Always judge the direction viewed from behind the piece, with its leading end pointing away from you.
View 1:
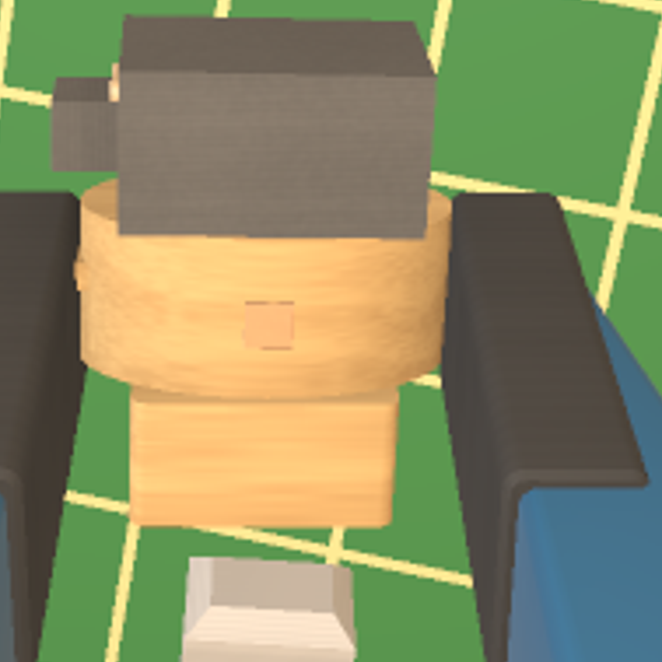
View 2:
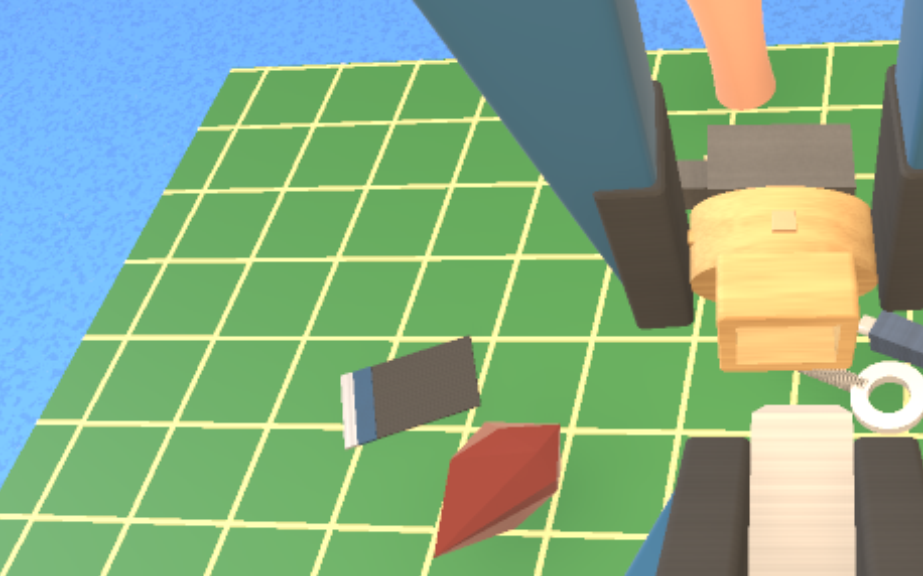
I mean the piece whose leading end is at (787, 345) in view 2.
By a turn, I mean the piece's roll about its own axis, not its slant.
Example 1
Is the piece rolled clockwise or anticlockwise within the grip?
anticlockwise
